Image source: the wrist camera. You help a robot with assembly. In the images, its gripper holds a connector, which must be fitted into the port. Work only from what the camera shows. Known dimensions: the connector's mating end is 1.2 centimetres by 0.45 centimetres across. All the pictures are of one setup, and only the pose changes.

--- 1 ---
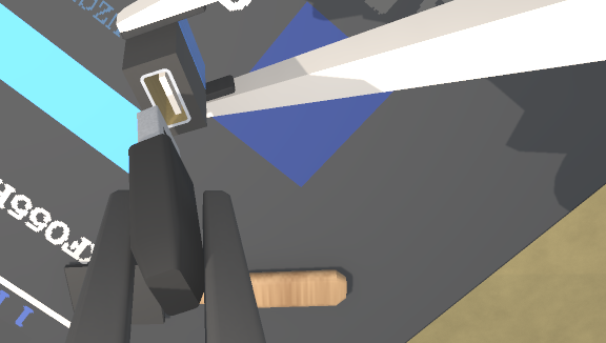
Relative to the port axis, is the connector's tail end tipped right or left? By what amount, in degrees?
4° right
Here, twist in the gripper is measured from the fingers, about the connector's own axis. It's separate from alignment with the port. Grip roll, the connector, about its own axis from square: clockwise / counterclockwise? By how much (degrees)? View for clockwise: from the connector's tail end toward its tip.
22° counterclockwise
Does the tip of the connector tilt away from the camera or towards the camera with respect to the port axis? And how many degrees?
6° away
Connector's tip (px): [158, 132]
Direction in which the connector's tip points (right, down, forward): [-0.08, -0.67, 0.74]

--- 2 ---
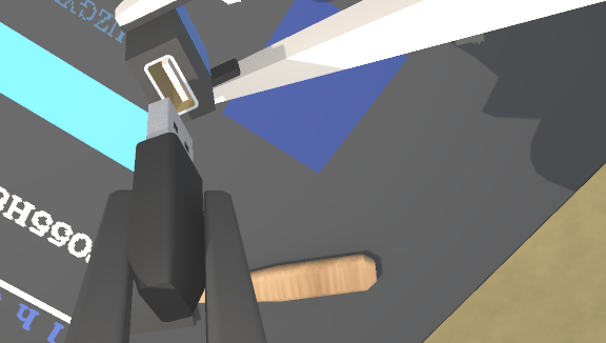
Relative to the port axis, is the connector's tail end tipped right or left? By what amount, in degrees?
3° left
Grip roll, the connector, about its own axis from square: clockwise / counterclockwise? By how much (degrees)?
24° counterclockwise
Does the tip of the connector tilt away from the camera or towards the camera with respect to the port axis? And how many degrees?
1° towards
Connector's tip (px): [171, 122]
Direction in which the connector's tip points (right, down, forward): [0.00, -0.75, 0.67]

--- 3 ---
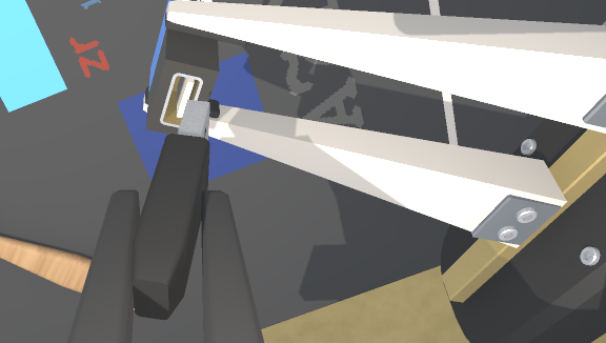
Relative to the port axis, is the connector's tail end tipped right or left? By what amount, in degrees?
10° left
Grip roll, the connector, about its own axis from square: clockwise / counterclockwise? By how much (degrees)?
0°
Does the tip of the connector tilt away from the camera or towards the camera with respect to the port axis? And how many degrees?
2° away
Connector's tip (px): [198, 125]
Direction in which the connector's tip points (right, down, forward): [0.18, -0.73, 0.66]

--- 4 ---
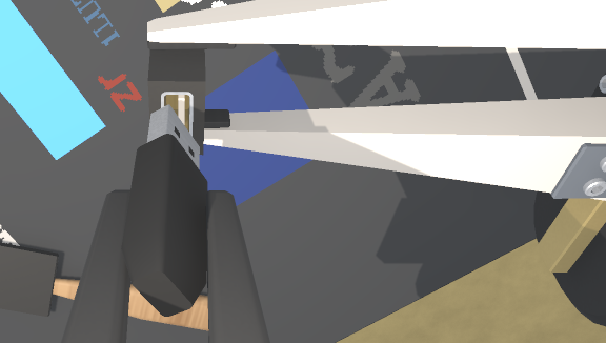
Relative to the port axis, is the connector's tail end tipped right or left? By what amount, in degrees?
2° left
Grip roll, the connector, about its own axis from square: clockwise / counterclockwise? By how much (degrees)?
32° counterclockwise
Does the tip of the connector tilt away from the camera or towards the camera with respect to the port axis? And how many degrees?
5° away
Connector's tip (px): [175, 130]
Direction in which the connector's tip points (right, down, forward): [0.03, -0.68, 0.73]

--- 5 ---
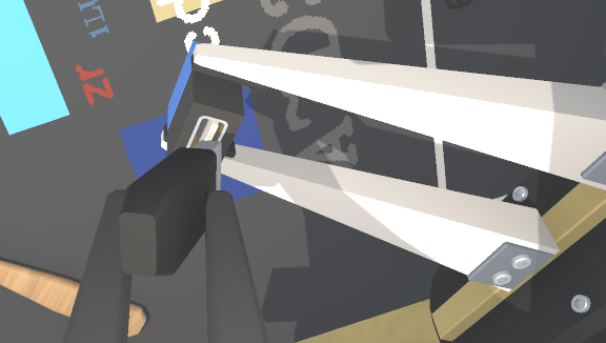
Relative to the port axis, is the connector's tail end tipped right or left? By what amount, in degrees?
14° left
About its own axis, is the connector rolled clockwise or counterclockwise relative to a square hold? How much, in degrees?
0°
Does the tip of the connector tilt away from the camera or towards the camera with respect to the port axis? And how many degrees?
28° away
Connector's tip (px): [210, 168]
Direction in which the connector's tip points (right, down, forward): [0.28, -0.35, 0.90]

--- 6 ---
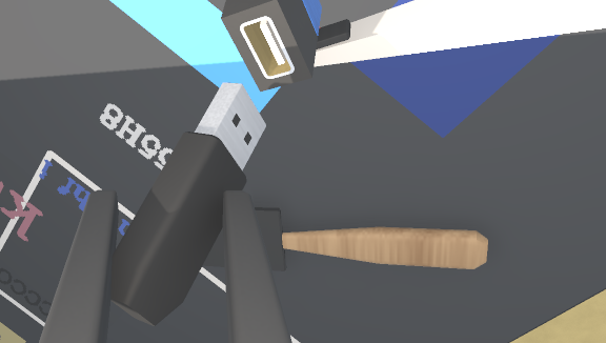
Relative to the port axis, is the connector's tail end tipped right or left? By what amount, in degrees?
15° left
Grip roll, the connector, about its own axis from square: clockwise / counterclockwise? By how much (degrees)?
32° counterclockwise
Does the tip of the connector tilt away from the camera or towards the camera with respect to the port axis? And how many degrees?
16° towards
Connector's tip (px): [245, 103]
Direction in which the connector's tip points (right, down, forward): [0.46, -0.84, 0.27]
